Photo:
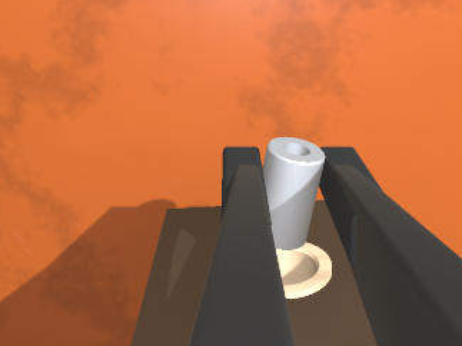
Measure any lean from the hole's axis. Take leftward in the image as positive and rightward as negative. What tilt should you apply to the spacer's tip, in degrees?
-14°
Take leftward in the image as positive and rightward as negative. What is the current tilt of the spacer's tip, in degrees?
14°
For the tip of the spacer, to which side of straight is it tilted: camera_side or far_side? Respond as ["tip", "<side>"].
["tip", "far_side"]
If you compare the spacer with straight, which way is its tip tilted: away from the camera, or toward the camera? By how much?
Away from the camera, 3 degrees
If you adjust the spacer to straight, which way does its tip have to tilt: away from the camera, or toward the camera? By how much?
Toward the camera, 3 degrees
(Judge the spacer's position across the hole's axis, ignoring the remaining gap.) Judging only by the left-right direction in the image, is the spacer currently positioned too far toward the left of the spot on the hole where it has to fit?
Yes
